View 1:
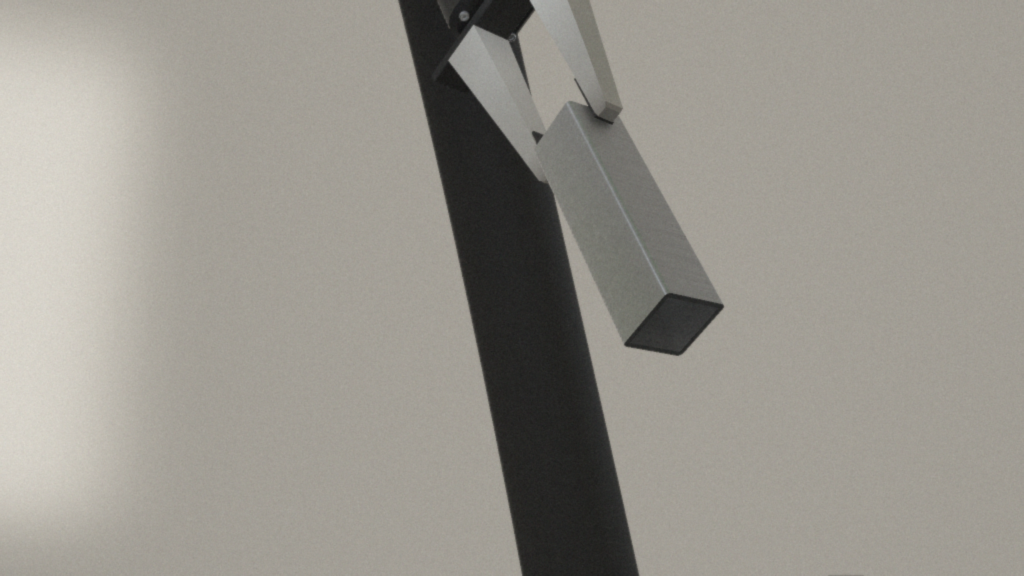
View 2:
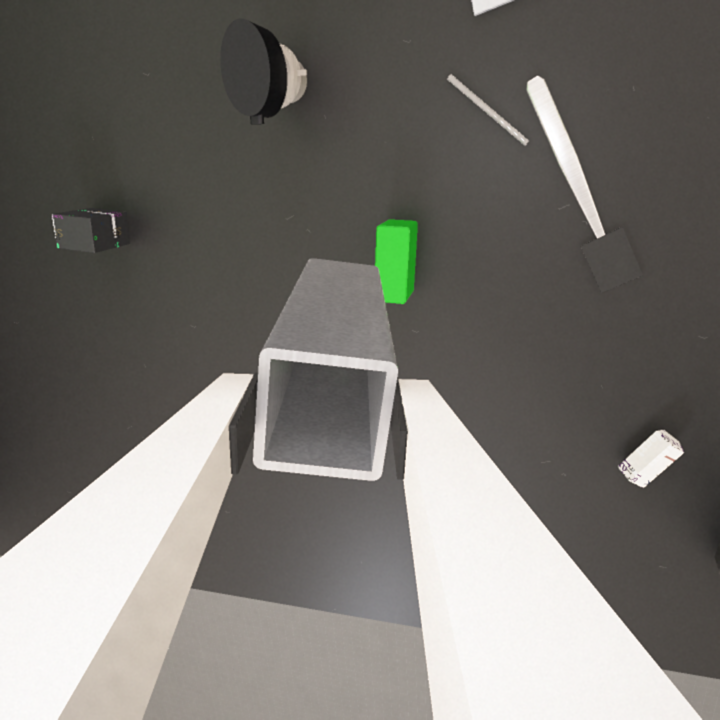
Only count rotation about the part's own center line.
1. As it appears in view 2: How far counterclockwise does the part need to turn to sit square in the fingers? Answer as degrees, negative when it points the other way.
4.9
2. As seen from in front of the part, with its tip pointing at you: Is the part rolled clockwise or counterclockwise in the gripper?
counterclockwise
